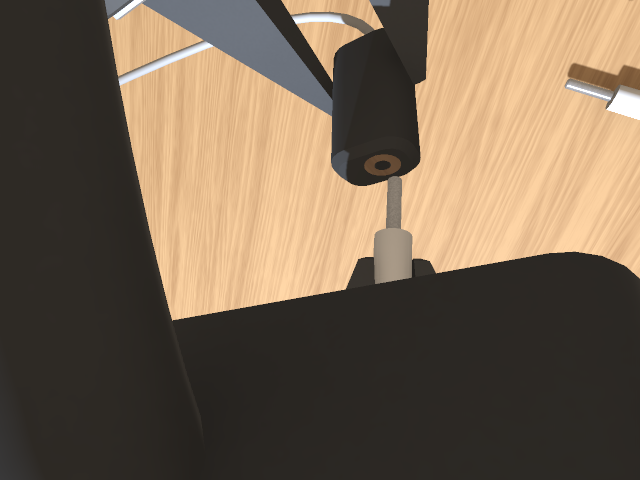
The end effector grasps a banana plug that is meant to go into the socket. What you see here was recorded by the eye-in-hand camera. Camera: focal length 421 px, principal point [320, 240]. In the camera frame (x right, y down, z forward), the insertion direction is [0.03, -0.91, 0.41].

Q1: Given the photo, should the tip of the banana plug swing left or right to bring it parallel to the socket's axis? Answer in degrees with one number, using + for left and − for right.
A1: 4

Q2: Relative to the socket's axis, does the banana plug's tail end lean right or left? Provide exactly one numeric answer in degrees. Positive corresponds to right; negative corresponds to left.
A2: -4
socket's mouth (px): [382, 165]
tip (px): [394, 178]
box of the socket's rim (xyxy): [374, 160, 390, 169]
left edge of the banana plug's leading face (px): [389, 178]
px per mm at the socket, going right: 3.5
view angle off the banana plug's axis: 57 degrees
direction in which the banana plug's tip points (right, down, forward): [0.10, -0.91, 0.41]
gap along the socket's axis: 0.44 cm
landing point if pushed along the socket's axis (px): [394, 165]
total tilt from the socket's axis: 4 degrees
